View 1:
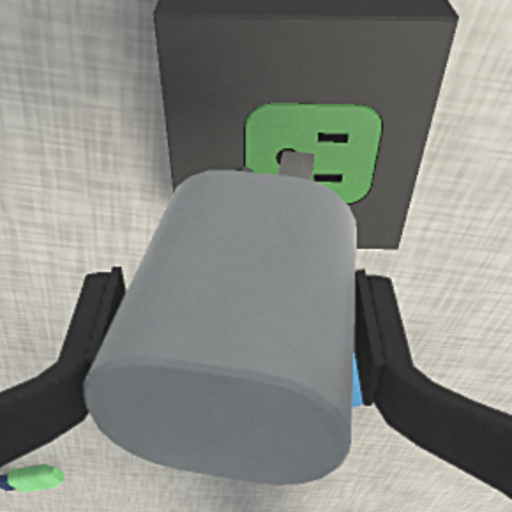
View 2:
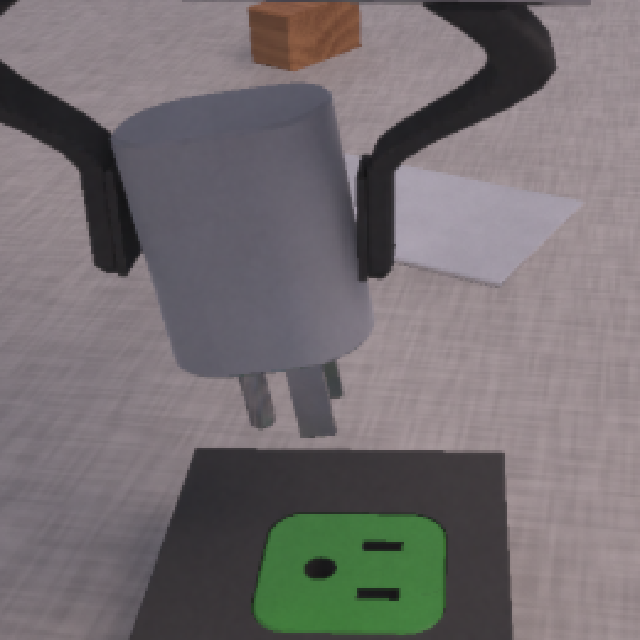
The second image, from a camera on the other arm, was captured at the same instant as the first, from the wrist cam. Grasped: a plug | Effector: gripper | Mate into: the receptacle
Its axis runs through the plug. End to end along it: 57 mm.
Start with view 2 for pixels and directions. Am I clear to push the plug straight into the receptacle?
Not yet. Swing the plug's back end 8 degrees to the right and 4 degrees toward the viewer, pivoting on its tip. Shift the plug 8 mm to the right and 14 mm toward the viewer. Then slide it straight in.

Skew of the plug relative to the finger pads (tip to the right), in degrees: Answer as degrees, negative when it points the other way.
9
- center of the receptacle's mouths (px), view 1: (310, 158)
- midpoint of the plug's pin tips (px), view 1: (272, 177)
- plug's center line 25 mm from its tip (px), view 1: (253, 259)
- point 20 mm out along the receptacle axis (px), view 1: (315, 209)
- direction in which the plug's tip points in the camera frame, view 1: [0.17, -0.62, 0.77]
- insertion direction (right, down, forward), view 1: [0.03, -0.66, 0.75]
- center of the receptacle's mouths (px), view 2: (352, 568)
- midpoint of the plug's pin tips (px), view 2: (295, 419)
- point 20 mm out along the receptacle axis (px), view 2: (347, 481)
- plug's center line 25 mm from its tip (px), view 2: (265, 295)
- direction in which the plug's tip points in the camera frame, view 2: [0.15, 0.87, 0.47]
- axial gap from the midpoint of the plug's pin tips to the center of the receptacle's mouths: 24 mm
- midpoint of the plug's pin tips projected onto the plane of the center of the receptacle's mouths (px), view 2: (304, 523)
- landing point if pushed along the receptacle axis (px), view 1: (271, 115)

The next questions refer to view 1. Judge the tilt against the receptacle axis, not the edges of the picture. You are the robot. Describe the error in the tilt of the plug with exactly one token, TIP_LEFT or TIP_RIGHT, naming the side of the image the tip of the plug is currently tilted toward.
TIP_RIGHT

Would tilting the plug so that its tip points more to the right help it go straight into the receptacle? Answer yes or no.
no
